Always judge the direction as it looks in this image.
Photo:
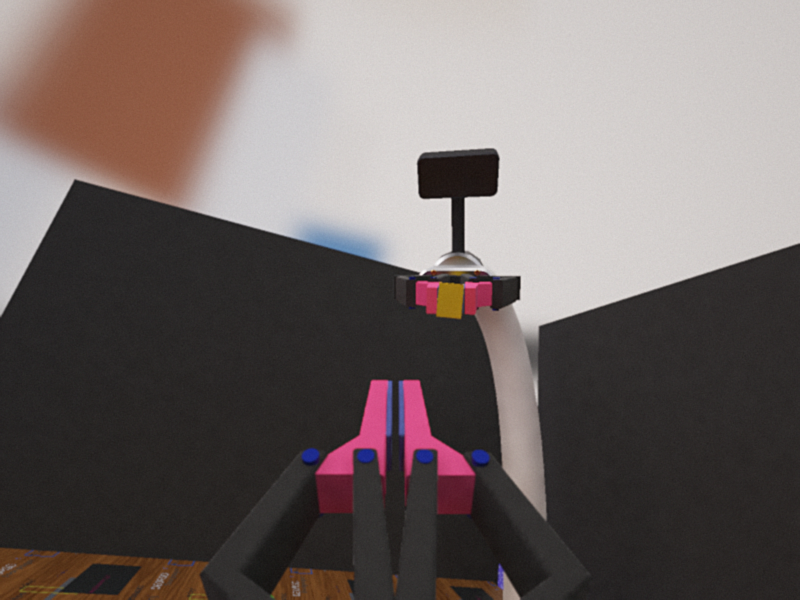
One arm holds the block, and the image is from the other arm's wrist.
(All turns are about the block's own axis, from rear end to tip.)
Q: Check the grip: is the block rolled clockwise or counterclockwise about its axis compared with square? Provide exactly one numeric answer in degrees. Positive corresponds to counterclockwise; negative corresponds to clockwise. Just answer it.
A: -4.4
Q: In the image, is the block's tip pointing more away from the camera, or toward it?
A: toward
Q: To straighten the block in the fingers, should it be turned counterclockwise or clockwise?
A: counterclockwise
